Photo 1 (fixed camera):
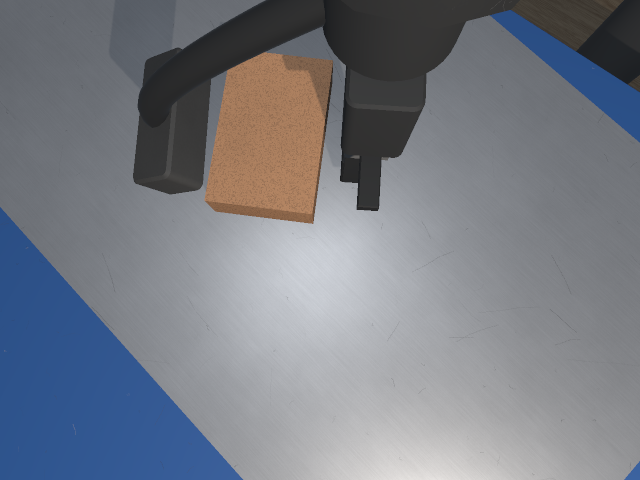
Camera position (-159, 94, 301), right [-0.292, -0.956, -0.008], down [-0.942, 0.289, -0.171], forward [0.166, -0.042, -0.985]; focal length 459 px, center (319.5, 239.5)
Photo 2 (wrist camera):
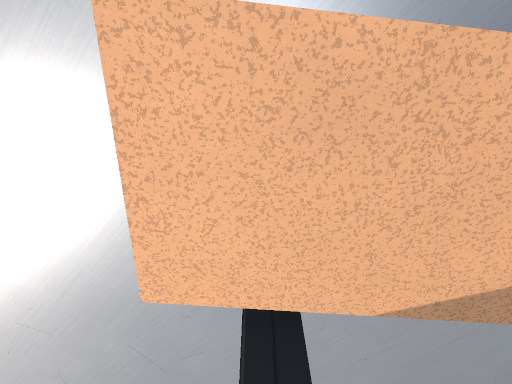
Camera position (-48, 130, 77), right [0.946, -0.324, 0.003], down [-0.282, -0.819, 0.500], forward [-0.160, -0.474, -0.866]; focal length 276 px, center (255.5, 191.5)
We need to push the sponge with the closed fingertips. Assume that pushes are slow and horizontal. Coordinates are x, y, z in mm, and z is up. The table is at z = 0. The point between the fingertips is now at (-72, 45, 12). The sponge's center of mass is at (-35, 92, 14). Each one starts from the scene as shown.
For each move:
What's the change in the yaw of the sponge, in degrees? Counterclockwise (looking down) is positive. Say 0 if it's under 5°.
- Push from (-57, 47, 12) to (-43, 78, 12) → 0
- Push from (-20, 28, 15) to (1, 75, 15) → 31
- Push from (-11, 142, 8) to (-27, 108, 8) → 0
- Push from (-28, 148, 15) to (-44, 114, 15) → 14
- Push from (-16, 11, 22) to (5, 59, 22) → 21
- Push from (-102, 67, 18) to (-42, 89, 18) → -13
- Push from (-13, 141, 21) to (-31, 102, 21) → 0
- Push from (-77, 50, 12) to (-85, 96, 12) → -24
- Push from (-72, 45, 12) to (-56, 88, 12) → -16
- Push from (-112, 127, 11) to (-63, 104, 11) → 0
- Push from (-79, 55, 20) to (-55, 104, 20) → -31
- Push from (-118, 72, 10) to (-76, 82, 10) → -14
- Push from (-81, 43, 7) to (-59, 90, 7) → -20
